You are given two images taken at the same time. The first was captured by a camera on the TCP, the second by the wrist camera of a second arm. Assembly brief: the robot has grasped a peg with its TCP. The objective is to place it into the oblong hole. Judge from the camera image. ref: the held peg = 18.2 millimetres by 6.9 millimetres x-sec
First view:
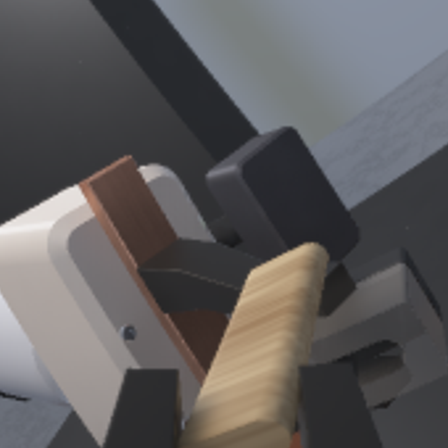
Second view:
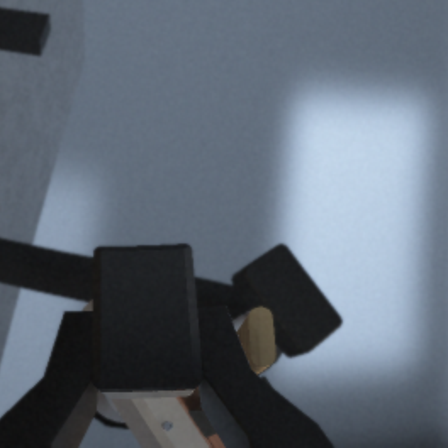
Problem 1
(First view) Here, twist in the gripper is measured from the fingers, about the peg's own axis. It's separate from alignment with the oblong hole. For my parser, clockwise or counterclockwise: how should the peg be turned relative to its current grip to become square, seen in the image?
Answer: clockwise
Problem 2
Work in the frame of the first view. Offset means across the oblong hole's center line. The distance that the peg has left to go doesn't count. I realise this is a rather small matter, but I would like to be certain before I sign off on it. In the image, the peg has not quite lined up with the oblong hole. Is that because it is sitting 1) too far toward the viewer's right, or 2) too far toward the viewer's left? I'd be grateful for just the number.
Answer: 2
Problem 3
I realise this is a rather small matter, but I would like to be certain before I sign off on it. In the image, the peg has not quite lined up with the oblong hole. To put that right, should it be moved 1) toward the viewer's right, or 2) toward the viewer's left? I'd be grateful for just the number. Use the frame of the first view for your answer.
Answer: 1
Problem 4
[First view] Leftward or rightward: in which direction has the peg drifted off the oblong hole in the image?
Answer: Leftward
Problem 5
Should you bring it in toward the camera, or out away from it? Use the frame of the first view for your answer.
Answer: Out away from it
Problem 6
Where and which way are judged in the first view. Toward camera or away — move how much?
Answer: 25.0 mm away from the camera.
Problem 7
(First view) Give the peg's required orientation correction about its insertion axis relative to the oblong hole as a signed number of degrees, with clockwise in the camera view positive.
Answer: 3°
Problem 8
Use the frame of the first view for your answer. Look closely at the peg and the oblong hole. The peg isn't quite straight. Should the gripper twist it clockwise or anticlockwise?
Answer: clockwise
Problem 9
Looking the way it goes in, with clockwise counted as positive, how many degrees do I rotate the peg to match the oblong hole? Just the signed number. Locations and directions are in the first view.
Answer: +3
